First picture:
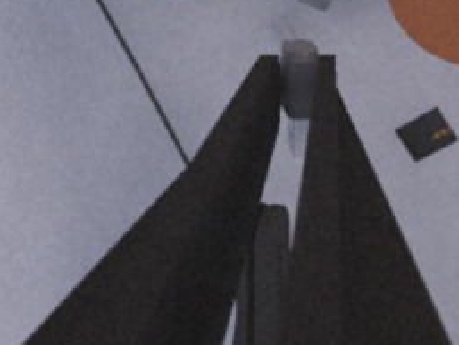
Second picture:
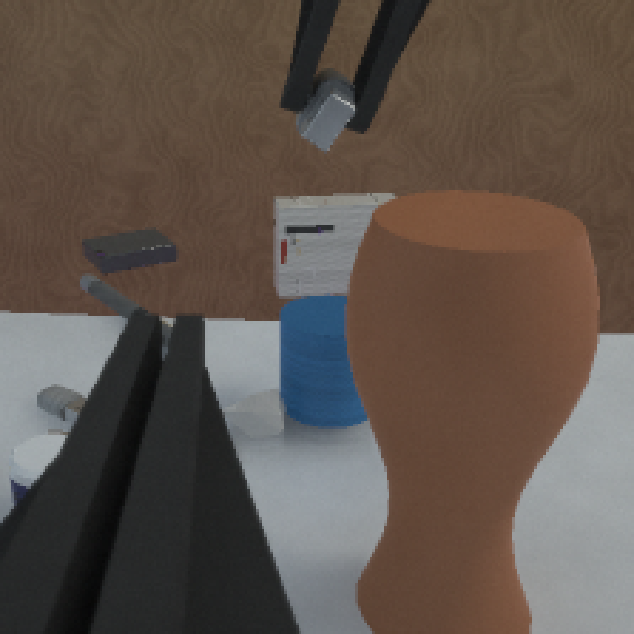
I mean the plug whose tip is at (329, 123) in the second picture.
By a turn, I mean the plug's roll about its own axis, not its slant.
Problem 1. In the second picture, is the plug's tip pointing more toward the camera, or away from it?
Toward
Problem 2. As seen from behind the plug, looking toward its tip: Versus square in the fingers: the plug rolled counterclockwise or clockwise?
Counterclockwise
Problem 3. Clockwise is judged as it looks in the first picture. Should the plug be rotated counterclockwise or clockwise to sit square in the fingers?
Clockwise
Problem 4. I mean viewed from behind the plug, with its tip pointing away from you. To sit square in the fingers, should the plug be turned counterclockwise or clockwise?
Clockwise
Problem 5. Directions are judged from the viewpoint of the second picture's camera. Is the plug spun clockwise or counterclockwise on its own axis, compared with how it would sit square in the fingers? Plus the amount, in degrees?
15.2° clockwise
